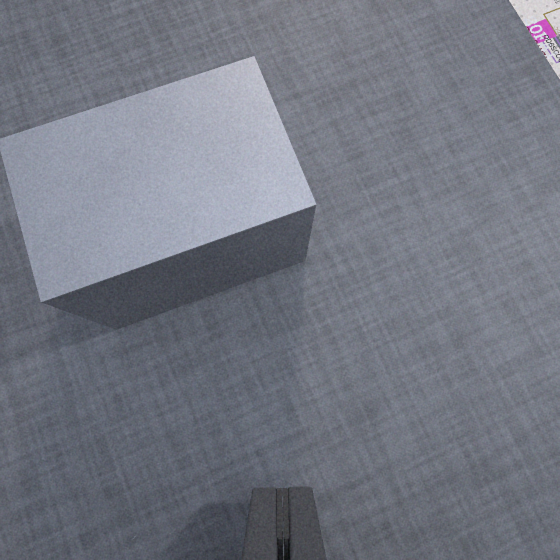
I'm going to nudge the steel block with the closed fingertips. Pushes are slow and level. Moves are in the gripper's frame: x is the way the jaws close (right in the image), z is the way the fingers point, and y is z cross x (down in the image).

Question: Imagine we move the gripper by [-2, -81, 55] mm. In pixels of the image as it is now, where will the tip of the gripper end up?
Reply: [268, 181]

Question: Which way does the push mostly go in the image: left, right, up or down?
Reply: up

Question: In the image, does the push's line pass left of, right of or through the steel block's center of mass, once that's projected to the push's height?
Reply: Right of it

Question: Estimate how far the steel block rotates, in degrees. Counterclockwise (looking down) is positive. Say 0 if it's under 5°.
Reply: 33

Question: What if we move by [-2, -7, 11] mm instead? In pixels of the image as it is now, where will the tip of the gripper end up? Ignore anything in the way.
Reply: [274, 458]
